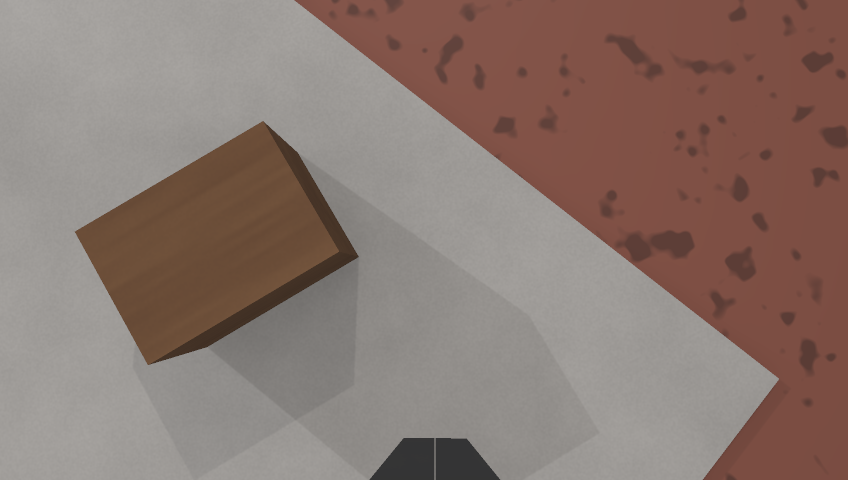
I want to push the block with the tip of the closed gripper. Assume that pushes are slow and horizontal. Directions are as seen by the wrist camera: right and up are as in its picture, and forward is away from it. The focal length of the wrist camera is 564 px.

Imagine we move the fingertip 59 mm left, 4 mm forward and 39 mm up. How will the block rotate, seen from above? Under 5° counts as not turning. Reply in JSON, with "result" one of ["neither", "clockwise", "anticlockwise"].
{"result": "clockwise"}
